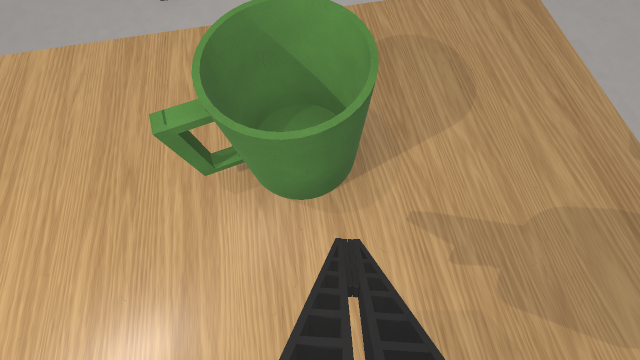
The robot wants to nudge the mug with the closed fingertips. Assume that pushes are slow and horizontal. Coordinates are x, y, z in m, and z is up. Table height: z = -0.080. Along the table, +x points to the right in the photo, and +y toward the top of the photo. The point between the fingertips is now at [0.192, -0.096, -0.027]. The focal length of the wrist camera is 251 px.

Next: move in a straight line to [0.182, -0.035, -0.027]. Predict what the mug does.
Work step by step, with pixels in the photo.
The push goes from [347, 243] to [323, 131].
In the photo, it goes mostly up.
The center of mass is at [288, 124]. Projected to the push's height, it's at [284, 109].
The push's line passes right of the center of mass.
Pushing up, right of the center of mass, turns it counterclockwise.
Answer: It slides, and turns counterclockwise by about 10° (seen from above).

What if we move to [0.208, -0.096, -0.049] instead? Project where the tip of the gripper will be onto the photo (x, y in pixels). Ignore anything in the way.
[372, 247]

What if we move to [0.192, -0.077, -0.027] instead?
[345, 203]

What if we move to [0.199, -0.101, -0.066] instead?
[352, 257]

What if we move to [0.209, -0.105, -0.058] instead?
[371, 264]

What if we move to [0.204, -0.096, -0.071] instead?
[360, 250]
